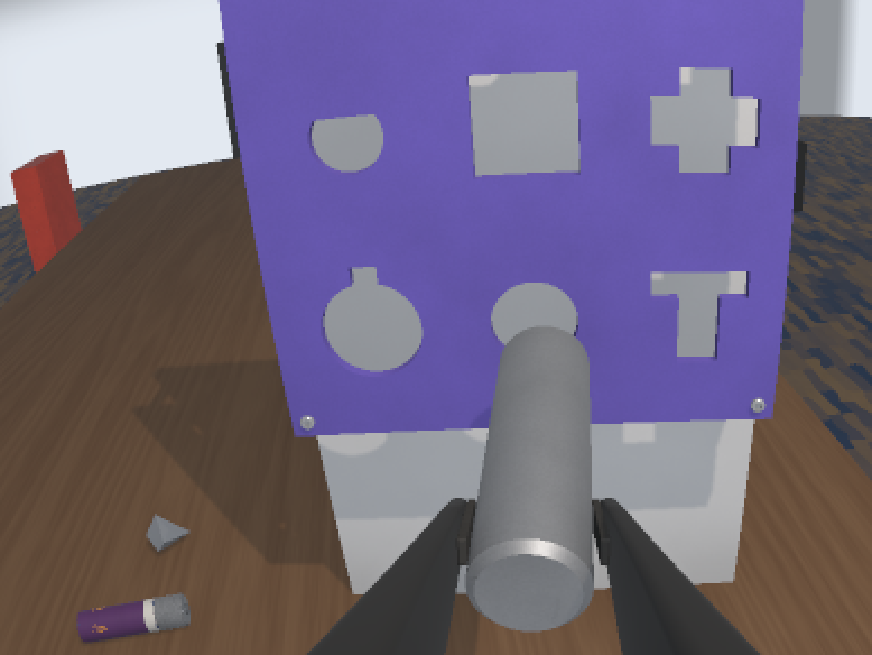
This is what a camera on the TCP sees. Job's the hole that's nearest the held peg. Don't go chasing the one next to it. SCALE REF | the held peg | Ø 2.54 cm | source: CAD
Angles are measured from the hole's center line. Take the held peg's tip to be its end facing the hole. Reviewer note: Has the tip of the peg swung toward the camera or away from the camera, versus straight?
The tip has swung 2° toward the camera.
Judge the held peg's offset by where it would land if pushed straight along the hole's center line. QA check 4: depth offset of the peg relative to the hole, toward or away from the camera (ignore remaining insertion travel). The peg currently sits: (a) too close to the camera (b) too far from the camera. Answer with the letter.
b
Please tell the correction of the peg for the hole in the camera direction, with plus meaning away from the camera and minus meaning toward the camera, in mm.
-5.3 mm
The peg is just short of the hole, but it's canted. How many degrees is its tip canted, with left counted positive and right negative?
-3°
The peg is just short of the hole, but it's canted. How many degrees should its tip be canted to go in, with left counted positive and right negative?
+3°
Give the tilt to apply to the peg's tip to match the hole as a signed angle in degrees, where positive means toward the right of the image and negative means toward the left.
-3°
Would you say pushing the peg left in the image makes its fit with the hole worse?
No
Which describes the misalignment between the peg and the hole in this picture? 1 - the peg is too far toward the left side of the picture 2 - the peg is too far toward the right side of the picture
2
